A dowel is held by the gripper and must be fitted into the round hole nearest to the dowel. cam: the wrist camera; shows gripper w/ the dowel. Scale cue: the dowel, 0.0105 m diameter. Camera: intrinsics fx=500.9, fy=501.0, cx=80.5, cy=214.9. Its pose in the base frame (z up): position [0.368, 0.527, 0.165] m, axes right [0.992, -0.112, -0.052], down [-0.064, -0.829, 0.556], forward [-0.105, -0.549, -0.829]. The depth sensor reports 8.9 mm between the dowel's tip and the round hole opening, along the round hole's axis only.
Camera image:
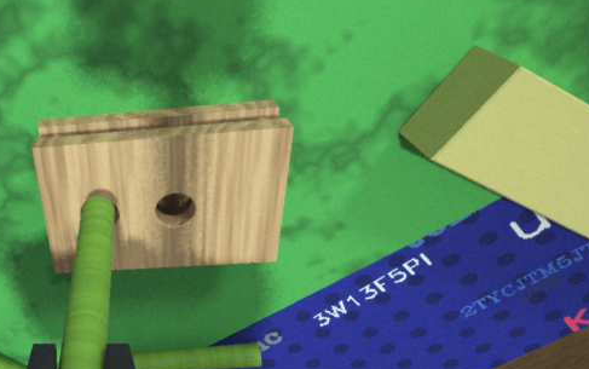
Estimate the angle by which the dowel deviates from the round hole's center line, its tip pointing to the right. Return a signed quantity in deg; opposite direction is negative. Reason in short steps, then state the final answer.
Tip at (98, 210)
50 mm back along its center line: (85, 334)
If it were straight, that would be at (93, 326)
The difference has a component of 7.7 px to the left
At about 4.23 px/mm, that's 7.7 / 4.23 = 1.8 mm
Its rear end leans asin(1.8 / 50) = 2° that way, so its tip points to the right
Final answer: +2
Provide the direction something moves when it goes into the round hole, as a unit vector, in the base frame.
[0.00, 0.00, -1.00]
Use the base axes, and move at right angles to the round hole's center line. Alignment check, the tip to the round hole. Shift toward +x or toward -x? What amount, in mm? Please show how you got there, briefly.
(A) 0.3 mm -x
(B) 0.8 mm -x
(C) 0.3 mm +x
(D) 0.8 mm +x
Move to the right ≈ 0.3 mm, along [0.99, -0.13, 0.00]
Move further from the camera ≈ 8.1 mm, along [-0.13, -0.99, 0.00]
x: 0.3 × 0.99 + 8.1 × -0.13 = -0.8 mm
Final answer: B
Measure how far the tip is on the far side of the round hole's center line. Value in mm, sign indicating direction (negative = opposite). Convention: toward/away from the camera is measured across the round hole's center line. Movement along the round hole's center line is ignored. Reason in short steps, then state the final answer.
Tip at (98, 210), round hole at (99, 215)
Gap along the axis ≈ 8.9 mm
Pushed straight in, it lands at (98, 195)
Its miss has a component of 20.3 px nearer to the camera
Scale that way ≈ 2.5 px/mm
Offset = 20.3 / 2.5 = 8.1 mm
Final answer: -8.1
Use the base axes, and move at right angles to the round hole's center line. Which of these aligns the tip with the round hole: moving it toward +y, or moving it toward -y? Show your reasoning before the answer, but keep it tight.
Move to the right ≈ 0.3 mm, along [0.99, -0.13, 0.00]
Move further from the camera ≈ 8.1 mm, along [-0.13, -0.99, 0.00]
y: 0.3 × -0.13 + 8.1 × -0.99 = -8.1 mm
Final answer: -y
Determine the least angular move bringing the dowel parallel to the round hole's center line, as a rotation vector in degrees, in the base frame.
[-3, 2, 0]
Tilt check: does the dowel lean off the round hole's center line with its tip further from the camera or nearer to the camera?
nearer
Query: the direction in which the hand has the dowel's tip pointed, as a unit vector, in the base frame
[0.04, 0.05, -1.00]
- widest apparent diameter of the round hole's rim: 39 px
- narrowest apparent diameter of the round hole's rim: 32 px
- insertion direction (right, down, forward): [0.05, -0.56, 0.83]
